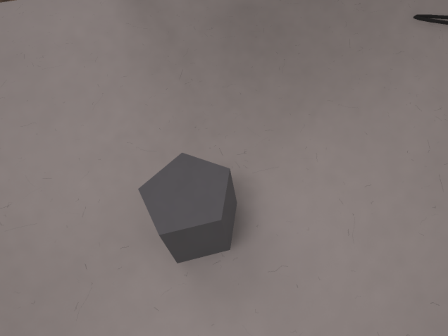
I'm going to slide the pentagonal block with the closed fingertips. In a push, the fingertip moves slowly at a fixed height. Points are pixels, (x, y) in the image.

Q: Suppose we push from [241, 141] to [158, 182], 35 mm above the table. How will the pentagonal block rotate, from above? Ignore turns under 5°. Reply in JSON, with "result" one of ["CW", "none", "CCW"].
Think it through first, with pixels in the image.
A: In the image, it goes mostly left.
The center of mass is at [193, 208]. Projected to the push's height, it's at [189, 198].
The push's line passes above the center of mass.
Pushing left, above the center of mass, turns it counterclockwise.
Answer: {"result": "CCW"}
